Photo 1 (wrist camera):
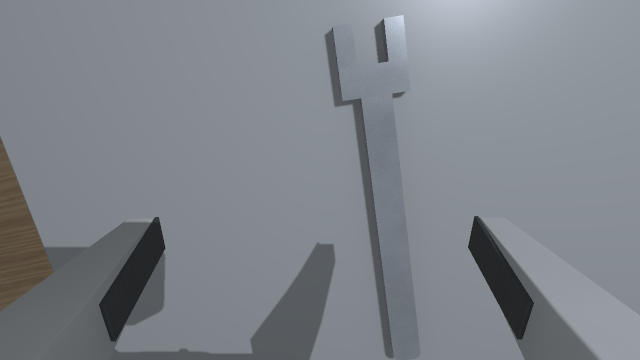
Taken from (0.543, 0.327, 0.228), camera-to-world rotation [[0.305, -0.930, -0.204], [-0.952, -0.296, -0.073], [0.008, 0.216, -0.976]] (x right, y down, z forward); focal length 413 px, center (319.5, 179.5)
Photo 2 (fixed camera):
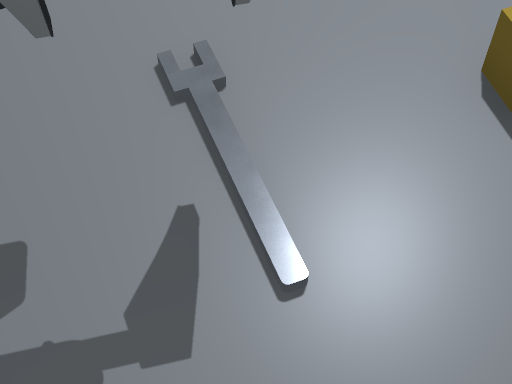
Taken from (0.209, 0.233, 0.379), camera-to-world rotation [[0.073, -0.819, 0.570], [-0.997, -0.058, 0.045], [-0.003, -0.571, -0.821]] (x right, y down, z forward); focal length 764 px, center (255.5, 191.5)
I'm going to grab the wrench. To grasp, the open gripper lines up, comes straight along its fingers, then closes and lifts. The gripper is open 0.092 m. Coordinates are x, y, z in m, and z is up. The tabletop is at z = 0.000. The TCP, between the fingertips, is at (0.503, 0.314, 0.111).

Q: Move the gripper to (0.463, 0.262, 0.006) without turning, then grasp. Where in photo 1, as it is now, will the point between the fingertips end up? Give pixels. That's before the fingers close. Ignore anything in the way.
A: (382, 258)

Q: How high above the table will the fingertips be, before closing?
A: 0.006 m

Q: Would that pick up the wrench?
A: Yes
